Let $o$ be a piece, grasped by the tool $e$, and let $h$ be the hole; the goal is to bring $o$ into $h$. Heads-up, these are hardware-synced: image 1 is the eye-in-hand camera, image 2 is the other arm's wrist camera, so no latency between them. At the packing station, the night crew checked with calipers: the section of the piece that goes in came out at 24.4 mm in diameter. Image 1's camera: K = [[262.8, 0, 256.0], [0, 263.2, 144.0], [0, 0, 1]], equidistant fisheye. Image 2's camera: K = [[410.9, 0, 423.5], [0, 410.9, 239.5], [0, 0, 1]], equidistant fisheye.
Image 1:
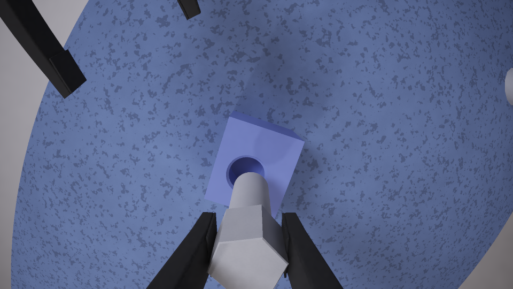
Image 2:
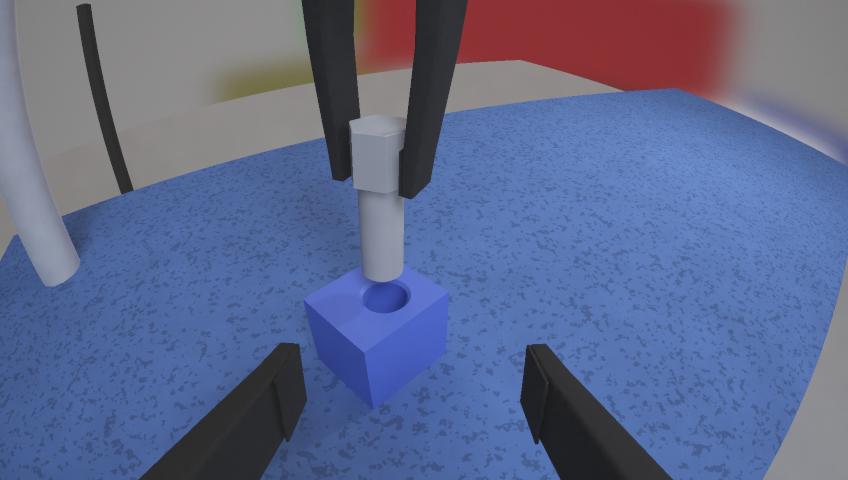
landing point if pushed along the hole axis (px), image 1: x=250, y=180
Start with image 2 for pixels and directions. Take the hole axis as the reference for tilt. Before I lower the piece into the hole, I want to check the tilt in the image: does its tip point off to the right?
No
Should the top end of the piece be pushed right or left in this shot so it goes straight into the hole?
Left.
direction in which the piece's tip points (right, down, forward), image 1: [0.00, -0.22, 0.98]
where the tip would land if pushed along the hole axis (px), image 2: x=384, y=289
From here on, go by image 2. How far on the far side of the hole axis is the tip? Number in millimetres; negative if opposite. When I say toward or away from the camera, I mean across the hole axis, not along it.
5.3
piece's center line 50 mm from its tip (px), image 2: x=381, y=196
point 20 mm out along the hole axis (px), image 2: x=382, y=269
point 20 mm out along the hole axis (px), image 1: x=246, y=184
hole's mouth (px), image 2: x=384, y=294
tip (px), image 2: x=382, y=271
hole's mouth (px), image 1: x=246, y=175
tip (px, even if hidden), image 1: x=251, y=187
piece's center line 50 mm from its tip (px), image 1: x=249, y=222
